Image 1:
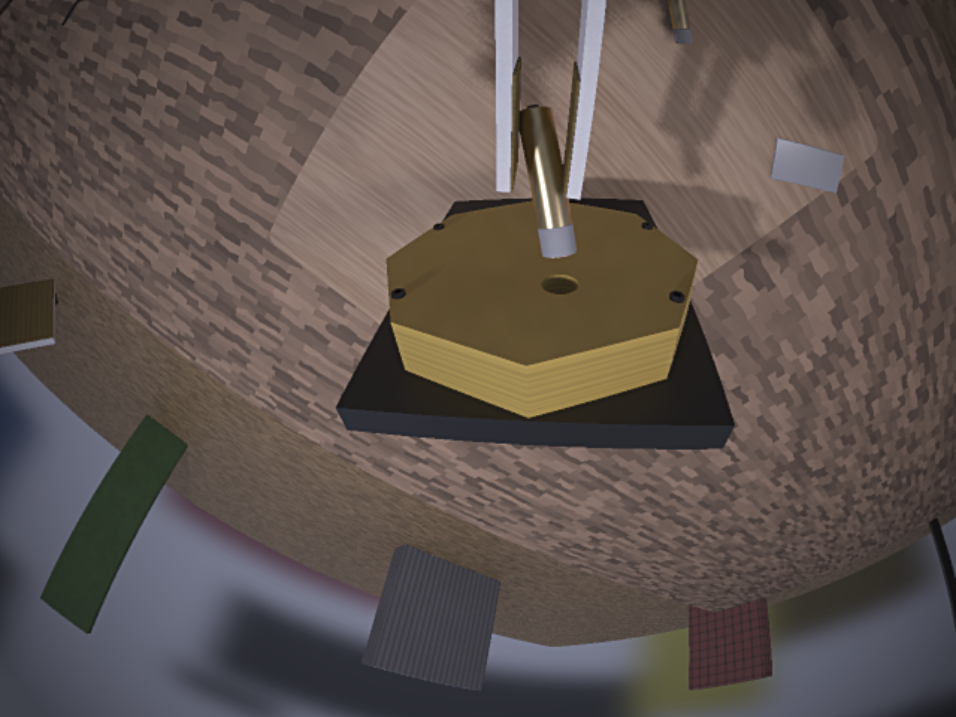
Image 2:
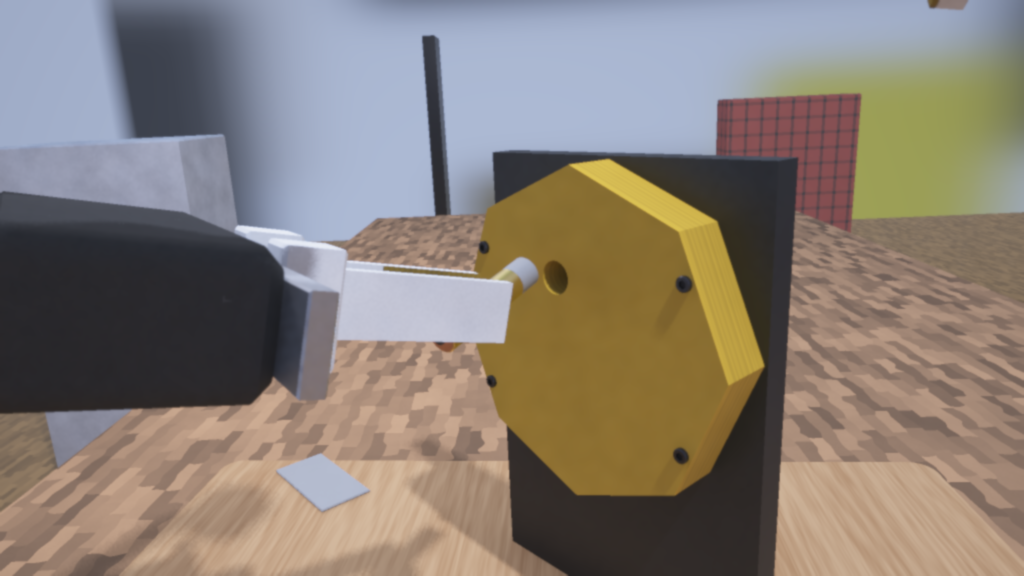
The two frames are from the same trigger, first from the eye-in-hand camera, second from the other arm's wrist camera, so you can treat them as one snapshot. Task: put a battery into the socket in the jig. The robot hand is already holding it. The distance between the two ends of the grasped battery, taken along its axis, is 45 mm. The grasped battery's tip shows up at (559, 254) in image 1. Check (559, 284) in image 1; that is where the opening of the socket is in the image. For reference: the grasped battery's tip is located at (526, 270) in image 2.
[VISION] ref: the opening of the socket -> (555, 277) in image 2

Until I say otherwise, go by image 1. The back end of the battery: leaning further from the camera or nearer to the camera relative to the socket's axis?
further
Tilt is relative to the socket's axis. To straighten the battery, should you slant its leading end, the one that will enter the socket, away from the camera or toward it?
away
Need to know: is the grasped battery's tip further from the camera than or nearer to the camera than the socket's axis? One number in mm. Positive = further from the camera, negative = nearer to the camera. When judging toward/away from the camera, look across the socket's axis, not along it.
-5.2
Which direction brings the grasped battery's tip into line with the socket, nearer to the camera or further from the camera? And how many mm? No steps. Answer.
further, 5.2 mm
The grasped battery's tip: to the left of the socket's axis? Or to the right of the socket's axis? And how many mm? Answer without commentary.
0.0 mm
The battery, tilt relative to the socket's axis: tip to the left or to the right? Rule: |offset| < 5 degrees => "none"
right
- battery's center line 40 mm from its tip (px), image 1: (536, 122)
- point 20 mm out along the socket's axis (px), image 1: (559, 228)
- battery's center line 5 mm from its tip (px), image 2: (517, 277)
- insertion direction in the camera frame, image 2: [0.74, -0.20, 0.64]
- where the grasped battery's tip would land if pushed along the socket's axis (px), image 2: (554, 263)
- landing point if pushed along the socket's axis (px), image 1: (559, 292)
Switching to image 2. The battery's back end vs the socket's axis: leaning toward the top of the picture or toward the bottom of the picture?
down
